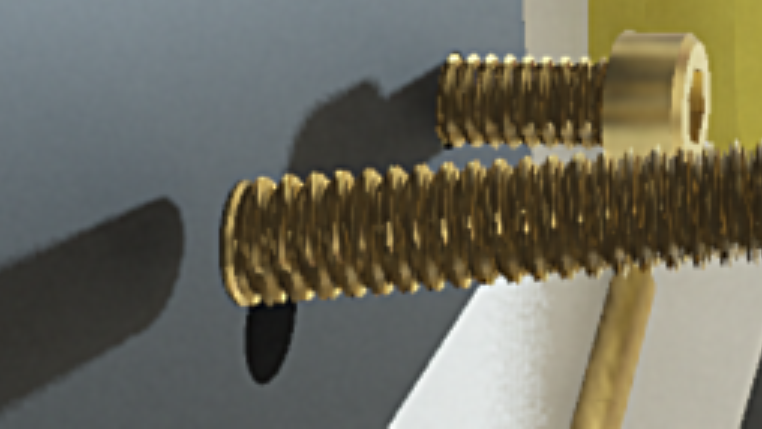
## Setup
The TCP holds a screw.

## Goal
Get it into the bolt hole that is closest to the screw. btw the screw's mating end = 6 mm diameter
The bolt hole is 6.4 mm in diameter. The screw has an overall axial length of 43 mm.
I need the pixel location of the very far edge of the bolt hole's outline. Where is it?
(295, 319)

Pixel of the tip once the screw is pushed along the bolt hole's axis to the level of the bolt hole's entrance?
(188, 240)

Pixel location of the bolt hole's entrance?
(271, 319)

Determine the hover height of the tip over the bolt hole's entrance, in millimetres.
2.5

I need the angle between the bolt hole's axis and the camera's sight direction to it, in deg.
67

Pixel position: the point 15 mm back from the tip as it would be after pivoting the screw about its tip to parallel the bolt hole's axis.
(543, 251)

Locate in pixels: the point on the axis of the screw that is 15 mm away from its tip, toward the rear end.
(551, 217)

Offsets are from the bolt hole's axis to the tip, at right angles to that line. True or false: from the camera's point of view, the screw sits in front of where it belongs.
True

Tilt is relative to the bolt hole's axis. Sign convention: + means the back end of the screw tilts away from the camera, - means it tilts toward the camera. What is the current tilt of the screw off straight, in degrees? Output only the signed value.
+5

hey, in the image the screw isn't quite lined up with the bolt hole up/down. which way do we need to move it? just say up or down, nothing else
down

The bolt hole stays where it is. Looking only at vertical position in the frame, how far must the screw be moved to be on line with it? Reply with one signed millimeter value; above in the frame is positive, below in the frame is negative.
-3.6 mm

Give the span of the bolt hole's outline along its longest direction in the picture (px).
130

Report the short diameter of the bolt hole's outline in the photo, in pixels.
49

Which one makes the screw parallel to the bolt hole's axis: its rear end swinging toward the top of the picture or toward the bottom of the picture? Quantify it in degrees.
6° down

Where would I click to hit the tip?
(237, 242)
